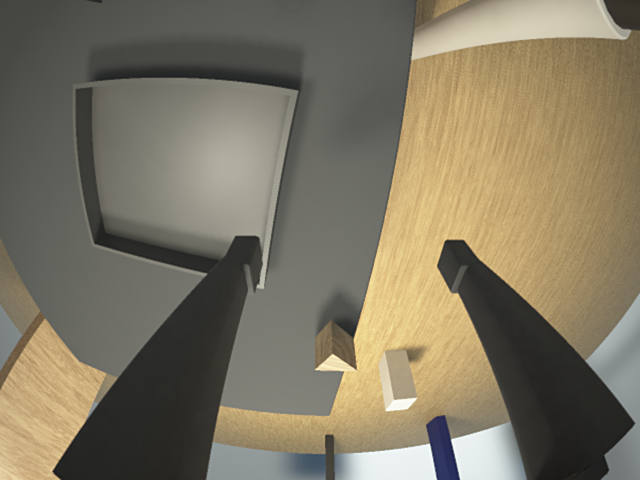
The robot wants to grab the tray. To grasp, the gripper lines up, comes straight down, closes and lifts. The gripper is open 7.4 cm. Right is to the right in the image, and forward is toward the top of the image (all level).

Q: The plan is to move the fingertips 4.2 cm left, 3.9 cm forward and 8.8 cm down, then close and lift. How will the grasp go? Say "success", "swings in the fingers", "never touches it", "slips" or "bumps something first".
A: success
